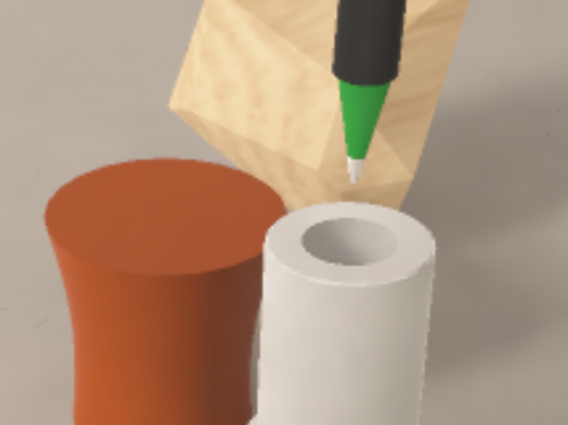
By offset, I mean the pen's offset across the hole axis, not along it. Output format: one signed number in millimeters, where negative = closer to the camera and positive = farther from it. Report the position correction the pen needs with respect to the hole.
-5.4
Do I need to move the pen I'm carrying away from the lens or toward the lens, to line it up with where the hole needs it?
I need to move it toward the lens.
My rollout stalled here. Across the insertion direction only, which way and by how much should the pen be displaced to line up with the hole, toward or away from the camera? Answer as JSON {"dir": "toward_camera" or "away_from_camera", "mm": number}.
{"dir": "toward_camera", "mm": 5.4}
